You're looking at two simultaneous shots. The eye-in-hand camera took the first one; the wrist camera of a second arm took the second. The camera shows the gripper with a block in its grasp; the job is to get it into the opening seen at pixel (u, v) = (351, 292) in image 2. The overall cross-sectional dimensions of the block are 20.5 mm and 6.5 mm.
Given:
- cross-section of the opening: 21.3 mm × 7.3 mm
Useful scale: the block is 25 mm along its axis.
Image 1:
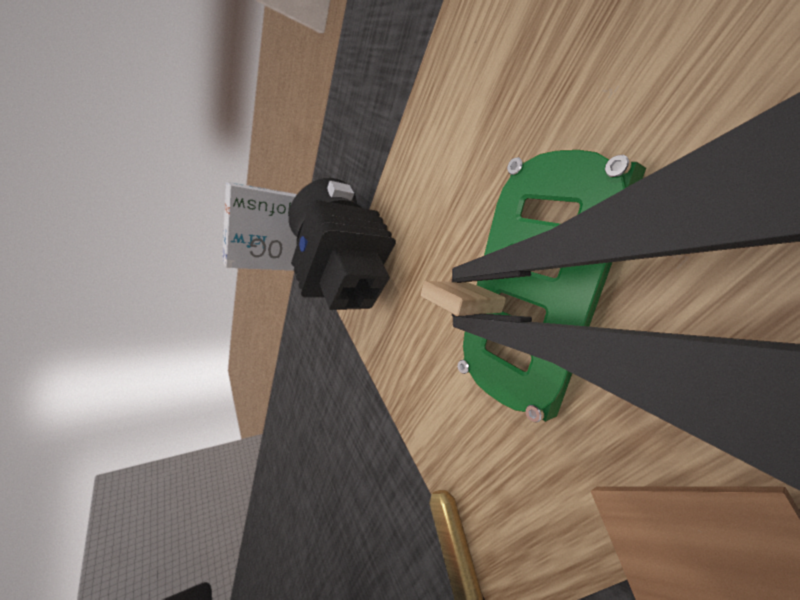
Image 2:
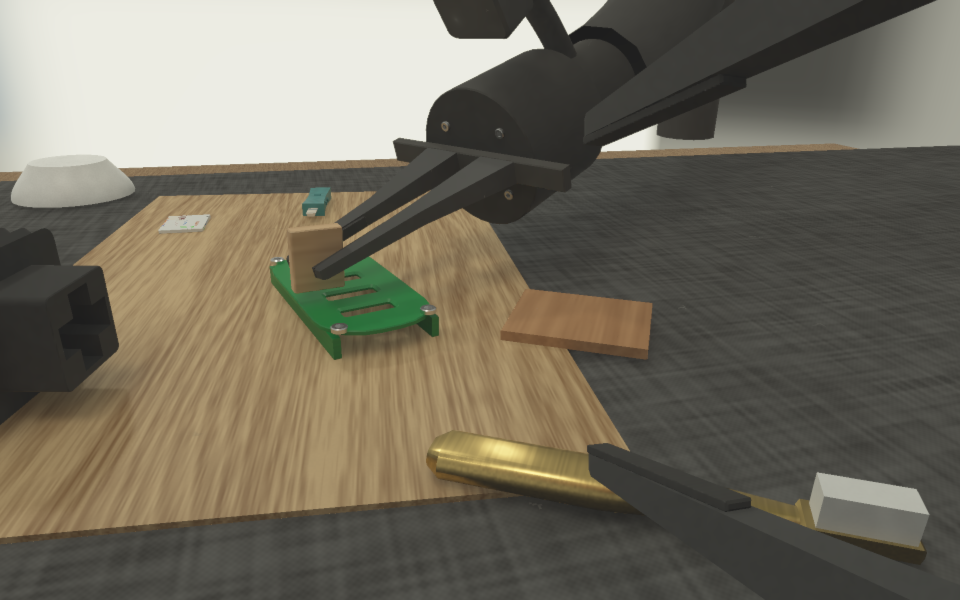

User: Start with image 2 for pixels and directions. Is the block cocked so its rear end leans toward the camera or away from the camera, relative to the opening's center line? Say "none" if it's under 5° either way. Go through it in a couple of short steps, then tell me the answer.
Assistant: Leading end at (318, 287)
20 mm back along its center line: (315, 240)
If it were straight, that would be at (314, 240)
The difference has a component of 0.1 px away from the camera
At about 0.74 px/mm, that's 0.1 / 0.74 = 0.1 mm
Its rear end leans asin(0.1 / 20) = 0° that way
Final answer: none
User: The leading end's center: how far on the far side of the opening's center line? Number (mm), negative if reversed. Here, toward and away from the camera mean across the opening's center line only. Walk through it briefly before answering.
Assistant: Image 2: leading end at (318, 287), opening at (351, 292)
Image 1: leading end at (483, 296), opening at (517, 308)
Let g be the gap along the axis, d the offset away from image 2's camera, and s the offset to the right in image 2
s ≈ -13.1 mm
In image 2 it looks 2.5 mm out along the axis: 0.93 g + 0.37 d + 0.01 s = 2.5
In image 1 it looks -5.7 mm across the axis (down is positive): -0.77 d + 0.64 s = -5.7
Solving: g = 4.2 mm, d = -3.5 mm
Final answer: -3.5
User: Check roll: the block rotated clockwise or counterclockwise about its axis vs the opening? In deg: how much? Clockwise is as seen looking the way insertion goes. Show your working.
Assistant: Across its leading end, its midline runs from (294, 291) to (342, 284)
Matched to the opening, that would run from (294, 291) to (341, 284)
So it's rolled about 2° clockwise
Final answer: 2° clockwise
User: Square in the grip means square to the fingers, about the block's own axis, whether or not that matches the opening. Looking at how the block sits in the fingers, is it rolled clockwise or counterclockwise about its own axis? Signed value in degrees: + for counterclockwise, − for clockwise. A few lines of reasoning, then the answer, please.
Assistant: Across its leading end, its midline runs from (294, 291) to (342, 284)
Square in the fingers, that would run from (297, 294) to (338, 281)
So it's rolled about 21° clockwise
Final answer: -21
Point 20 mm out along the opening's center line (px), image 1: (483, 310)
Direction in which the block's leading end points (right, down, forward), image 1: [0.79, -0.02, 0.61]
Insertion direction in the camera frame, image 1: [0.80, -0.01, 0.59]
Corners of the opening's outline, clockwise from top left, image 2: (323, 293), (372, 284), (378, 290), (329, 299)
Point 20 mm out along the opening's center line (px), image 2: (348, 246)
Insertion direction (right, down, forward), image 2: [-0.01, 0.92, 0.38]
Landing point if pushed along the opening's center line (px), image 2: (319, 297)
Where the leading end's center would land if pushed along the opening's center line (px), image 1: (490, 296)
